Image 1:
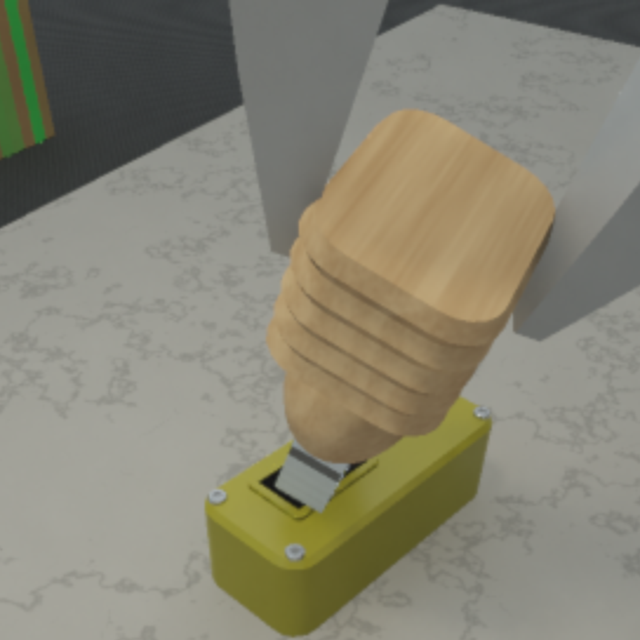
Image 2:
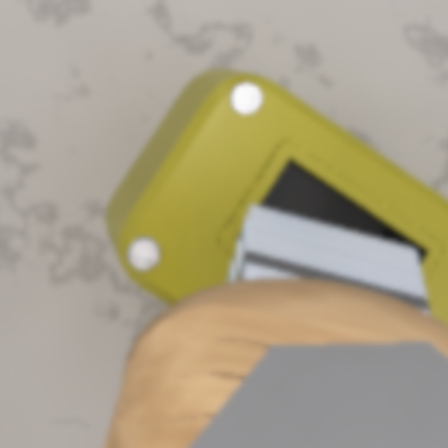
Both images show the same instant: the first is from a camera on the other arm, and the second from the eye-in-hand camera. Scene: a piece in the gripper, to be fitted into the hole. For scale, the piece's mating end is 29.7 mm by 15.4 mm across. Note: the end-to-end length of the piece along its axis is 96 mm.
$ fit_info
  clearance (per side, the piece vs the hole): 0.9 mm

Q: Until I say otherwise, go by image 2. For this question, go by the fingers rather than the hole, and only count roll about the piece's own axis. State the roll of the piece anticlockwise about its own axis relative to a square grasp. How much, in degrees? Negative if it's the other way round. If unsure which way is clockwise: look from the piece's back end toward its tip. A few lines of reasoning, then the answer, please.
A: Across its tip, its midline runs from (241, 242) to (397, 284)
Square in the fingers, that would run from (238, 265) to (401, 262)
So it's rolled about 18° clockwise
So: -18

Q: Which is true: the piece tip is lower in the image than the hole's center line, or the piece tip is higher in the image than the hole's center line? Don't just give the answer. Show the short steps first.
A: Tip at (320, 263), hole at (334, 245)
Gap along the axis ≈ 5.6 mm
Pushed straight in, it lands at (312, 257)
Its miss has a component of 11.4 px toward the bottom of the picture
Scale that way ≈ 5.64 px/mm
Offset = 11.4 / 5.64 = 2.0 mm
So: Lower

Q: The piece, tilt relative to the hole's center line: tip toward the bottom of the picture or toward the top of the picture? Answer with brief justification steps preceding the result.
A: Tip at (320, 263)
20 mm back along its center line: (323, 323)
If it were straight, that would be at (351, 288)
The difference has a component of 35.5 px toward the bottom of the picture
At about 6.39 px/mm, that's 35.5 / 6.39 = 5.6 mm
Its back end leans asin(5.6 / 20) = 16° that way, so its tip points toward the top of the picture
So: Up

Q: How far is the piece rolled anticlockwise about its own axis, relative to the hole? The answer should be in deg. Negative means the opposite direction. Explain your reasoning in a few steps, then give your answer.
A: Across its tip, its midline runs from (241, 242) to (397, 284)
Matched to the hole, that would run from (253, 220) to (385, 306)
So it's rolled about 19° anticlockwise
So: 19

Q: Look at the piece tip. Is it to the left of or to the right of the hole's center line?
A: Left

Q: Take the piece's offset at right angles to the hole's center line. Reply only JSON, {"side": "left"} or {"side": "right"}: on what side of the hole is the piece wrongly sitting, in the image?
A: {"side": "left"}

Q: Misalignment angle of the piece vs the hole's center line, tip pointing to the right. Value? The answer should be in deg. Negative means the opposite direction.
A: 12
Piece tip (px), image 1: (319, 466)
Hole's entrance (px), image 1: (314, 470)
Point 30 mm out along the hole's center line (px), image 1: (316, 389)
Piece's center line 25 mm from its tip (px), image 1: (343, 416)
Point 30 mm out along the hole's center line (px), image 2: (384, 280)
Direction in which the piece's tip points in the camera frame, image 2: [-0.02, -0.26, 0.97]
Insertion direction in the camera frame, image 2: [-0.23, 0.02, 0.97]
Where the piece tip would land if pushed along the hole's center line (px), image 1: (318, 480)
